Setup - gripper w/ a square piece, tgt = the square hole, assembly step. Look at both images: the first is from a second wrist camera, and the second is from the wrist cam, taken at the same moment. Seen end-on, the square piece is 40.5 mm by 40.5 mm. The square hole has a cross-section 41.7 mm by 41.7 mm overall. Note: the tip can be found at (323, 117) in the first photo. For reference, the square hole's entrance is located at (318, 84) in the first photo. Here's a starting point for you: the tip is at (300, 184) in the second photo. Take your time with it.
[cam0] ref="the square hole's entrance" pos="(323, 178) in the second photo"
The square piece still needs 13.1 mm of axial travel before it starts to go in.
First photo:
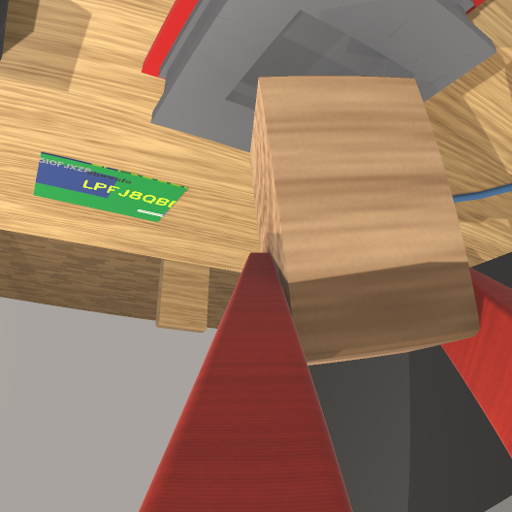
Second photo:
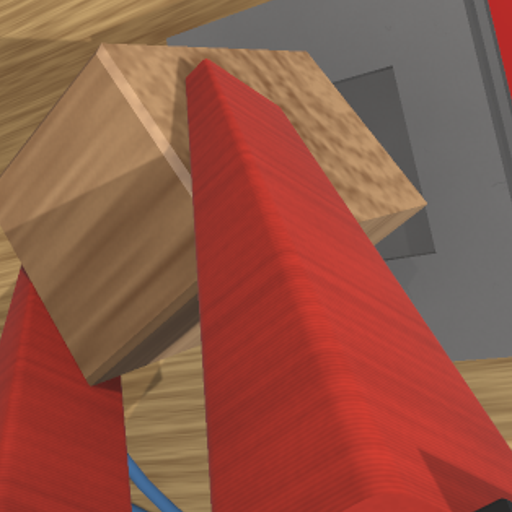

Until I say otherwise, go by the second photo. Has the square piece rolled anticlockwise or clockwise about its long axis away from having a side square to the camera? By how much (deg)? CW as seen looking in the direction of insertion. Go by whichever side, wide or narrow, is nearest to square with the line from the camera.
28.5° anticlockwise
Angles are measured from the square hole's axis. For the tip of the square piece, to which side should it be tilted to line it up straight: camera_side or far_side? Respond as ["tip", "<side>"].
["tip", "far_side"]
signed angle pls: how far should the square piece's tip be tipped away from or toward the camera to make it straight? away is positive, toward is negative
+8.0°
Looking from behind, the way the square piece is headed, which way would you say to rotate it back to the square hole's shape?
Clockwise.
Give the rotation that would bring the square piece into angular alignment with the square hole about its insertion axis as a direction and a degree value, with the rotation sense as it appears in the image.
clockwise 26.5 deg
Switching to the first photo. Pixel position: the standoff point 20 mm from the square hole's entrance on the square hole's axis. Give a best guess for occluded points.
(324, 137)
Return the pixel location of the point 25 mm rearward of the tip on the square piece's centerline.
(340, 197)
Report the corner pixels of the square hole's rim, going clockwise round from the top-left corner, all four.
(300, 9), (415, 74), (330, 139), (224, 99)
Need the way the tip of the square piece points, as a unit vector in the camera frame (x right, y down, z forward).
[-0.08, -0.96, 0.26]
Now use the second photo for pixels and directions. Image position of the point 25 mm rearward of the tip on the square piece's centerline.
(234, 195)
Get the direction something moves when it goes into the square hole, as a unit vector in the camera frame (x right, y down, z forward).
[0.58, -0.07, 0.81]
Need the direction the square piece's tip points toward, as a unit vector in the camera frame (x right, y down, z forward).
[0.69, -0.09, 0.72]
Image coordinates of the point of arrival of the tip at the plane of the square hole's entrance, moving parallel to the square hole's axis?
(322, 180)
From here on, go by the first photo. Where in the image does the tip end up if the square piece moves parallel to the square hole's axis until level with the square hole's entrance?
(320, 84)
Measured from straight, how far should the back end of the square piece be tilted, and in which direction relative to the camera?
5.3°, toward the camera
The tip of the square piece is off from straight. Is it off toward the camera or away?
toward
